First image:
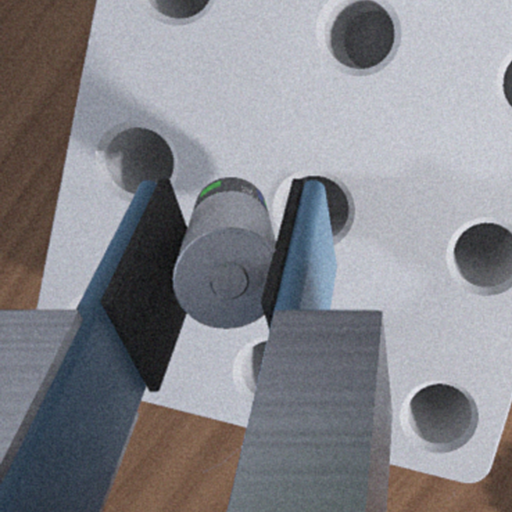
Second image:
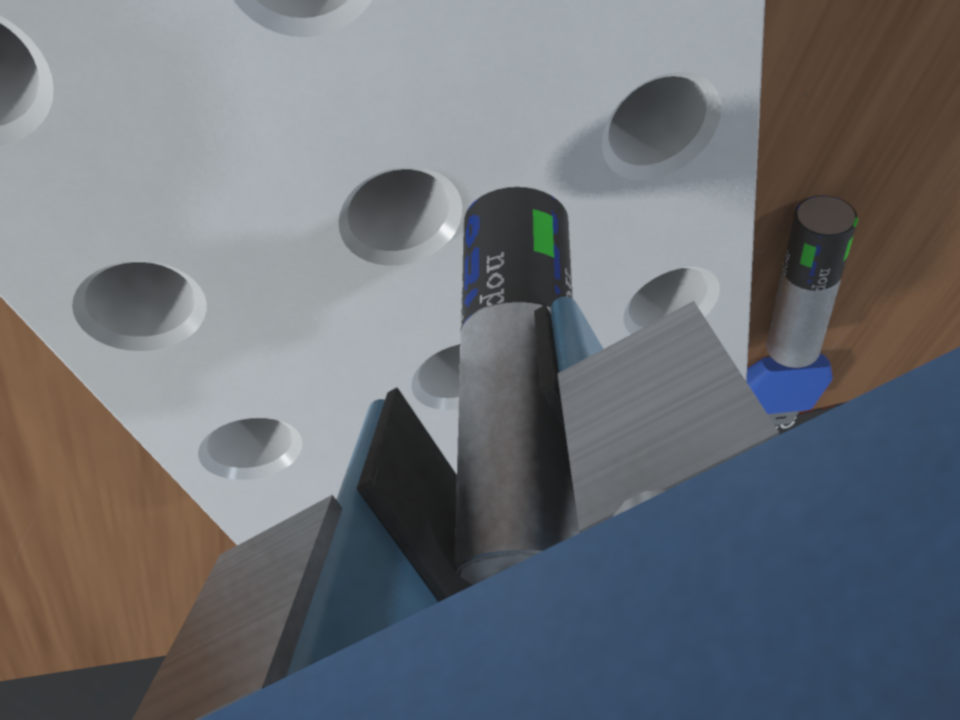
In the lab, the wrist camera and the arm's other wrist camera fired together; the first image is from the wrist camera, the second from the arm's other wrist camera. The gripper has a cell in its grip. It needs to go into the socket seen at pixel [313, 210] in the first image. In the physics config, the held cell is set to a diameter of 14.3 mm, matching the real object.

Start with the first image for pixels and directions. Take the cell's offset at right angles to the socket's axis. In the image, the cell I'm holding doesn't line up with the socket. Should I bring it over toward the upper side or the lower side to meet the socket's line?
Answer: lower
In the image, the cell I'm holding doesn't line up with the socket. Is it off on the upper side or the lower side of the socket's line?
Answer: upper
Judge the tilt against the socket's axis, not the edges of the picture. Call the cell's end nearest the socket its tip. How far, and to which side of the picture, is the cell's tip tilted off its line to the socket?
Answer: 17° to the left
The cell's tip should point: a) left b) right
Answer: b
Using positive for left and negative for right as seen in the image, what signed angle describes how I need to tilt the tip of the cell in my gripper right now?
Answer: -17°
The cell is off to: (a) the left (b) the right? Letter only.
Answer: a
